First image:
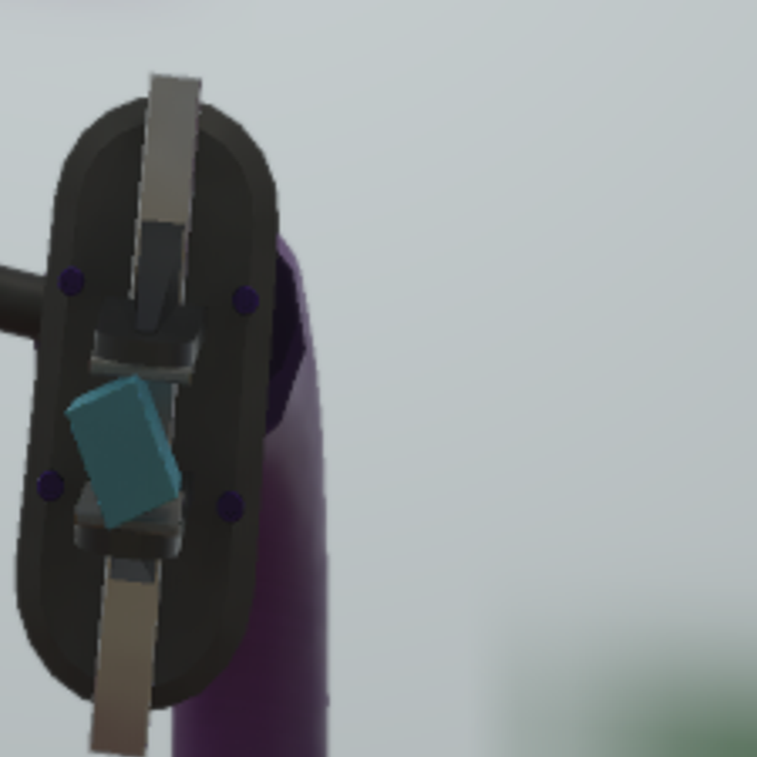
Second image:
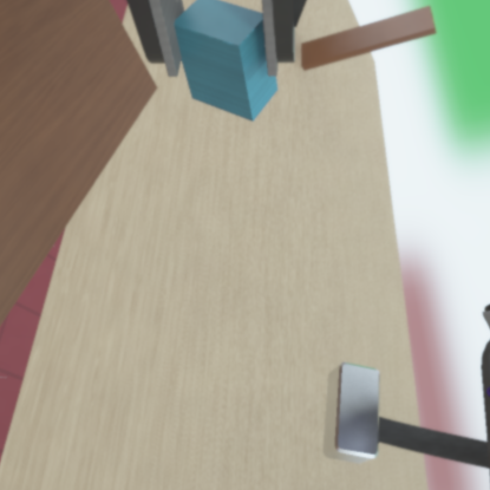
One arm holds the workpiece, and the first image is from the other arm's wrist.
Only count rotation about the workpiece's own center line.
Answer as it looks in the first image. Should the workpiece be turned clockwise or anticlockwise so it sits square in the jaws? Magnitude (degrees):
Clockwise, 28°
